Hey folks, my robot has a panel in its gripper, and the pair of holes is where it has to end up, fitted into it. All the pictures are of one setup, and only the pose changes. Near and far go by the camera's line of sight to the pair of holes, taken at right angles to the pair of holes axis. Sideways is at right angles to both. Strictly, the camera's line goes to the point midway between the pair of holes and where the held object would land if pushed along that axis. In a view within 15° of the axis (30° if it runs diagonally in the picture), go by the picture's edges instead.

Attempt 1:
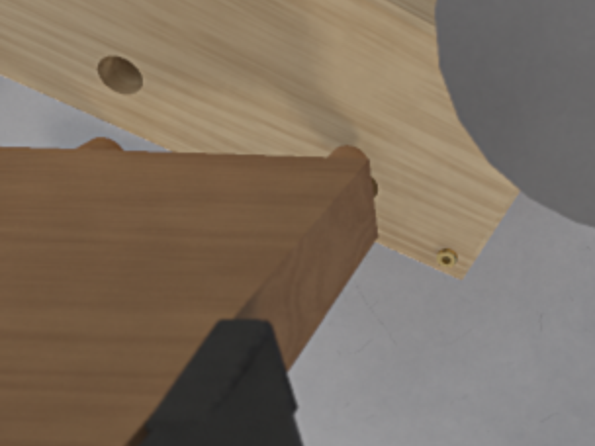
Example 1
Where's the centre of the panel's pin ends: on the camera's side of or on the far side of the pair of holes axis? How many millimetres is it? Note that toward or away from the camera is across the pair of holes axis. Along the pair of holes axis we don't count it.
far side, 3.9 mm
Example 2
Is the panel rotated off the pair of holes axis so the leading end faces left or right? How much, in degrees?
right, 6 deg
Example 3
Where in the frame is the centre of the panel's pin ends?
(230, 158)

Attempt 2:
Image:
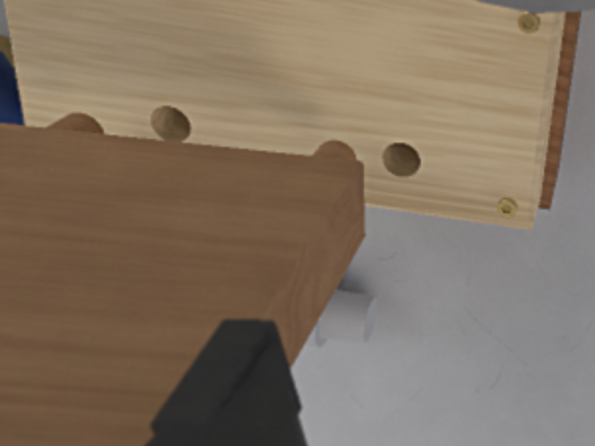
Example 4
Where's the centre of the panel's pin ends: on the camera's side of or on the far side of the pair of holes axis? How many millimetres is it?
far side, 4.8 mm
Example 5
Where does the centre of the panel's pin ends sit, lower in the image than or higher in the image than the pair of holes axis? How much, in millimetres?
higher, 8.2 mm
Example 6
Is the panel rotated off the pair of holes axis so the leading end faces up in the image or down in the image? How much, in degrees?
up, 2 deg
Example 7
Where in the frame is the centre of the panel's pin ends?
(213, 143)

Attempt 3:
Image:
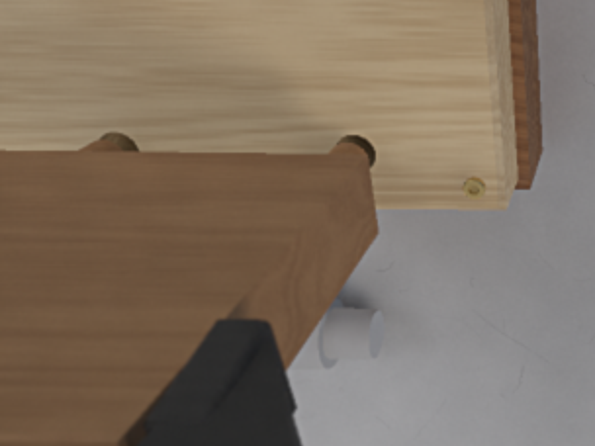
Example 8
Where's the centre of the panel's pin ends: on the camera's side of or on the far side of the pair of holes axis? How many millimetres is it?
0.0 mm
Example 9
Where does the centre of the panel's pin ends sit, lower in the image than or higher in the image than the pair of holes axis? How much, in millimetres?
0.0 mm
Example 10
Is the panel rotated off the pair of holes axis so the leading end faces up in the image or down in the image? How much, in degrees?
0 deg
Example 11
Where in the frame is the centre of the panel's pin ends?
(230, 158)

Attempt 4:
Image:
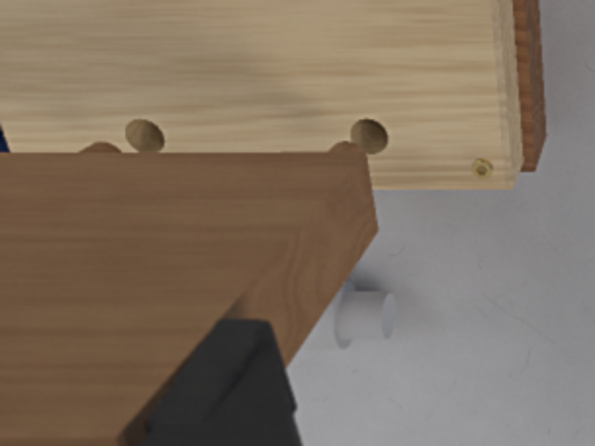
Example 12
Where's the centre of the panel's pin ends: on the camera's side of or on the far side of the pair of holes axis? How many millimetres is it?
0.0 mm
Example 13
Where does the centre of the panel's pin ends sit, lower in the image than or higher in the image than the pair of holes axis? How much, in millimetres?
0.0 mm
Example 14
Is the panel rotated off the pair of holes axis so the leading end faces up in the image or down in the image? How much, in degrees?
0 deg
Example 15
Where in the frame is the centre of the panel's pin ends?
(229, 158)

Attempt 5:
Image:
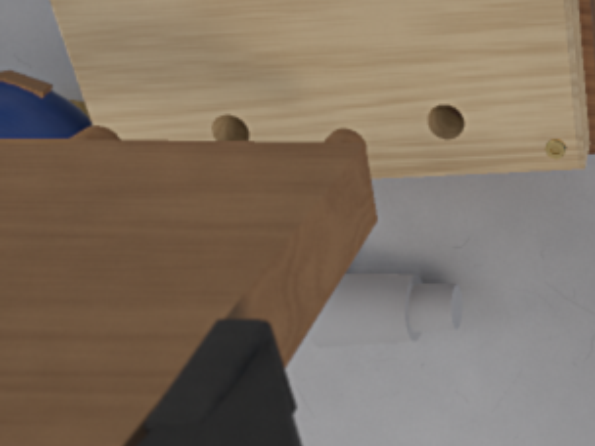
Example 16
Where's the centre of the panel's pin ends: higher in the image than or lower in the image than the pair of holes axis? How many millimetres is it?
higher, 2.5 mm
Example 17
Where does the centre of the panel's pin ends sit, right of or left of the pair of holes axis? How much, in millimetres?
left, 13.9 mm
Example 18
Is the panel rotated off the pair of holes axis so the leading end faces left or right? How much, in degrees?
0 deg
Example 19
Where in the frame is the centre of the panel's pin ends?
(226, 143)

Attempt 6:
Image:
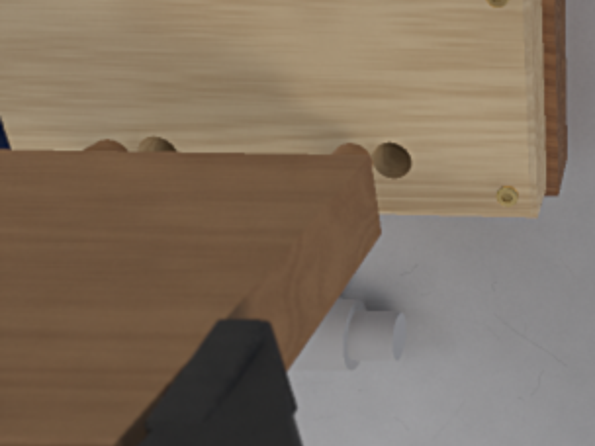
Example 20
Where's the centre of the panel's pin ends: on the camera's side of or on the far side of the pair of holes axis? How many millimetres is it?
far side, 3.1 mm
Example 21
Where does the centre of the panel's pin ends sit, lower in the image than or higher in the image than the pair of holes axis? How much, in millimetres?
higher, 4.6 mm
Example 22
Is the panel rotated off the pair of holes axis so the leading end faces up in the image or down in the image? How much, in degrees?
0 deg
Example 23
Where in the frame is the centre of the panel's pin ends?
(234, 158)
